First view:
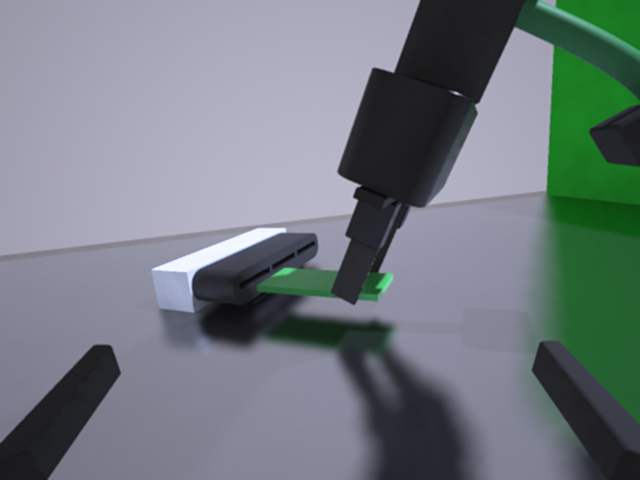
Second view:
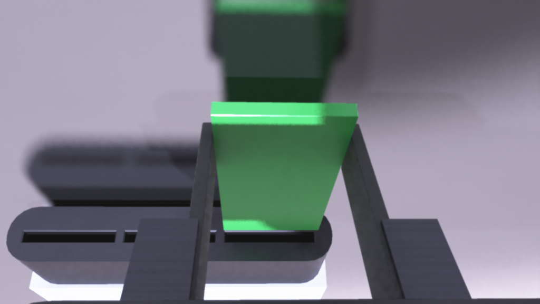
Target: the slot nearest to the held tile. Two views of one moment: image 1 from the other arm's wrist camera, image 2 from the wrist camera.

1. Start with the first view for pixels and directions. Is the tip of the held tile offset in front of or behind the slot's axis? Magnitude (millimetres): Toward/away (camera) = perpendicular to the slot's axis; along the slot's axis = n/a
0.0 mm
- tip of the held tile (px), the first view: [271, 278]
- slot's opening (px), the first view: [255, 277]
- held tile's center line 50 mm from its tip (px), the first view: [329, 282]
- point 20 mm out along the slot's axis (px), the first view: [277, 279]
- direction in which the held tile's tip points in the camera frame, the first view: [-0.91, -0.01, 0.42]
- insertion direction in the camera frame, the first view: [-0.91, -0.01, 0.42]
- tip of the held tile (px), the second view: [271, 225]
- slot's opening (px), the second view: [269, 236]
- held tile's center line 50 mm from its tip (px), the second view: [276, 175]
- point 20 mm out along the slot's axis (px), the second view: [271, 221]
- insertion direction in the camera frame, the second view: [-0.04, 0.49, 0.87]
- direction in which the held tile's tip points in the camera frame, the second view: [-0.04, 0.49, 0.87]
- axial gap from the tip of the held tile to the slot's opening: 15.1 mm
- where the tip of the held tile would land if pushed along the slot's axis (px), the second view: [269, 236]
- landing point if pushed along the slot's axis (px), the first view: [255, 277]
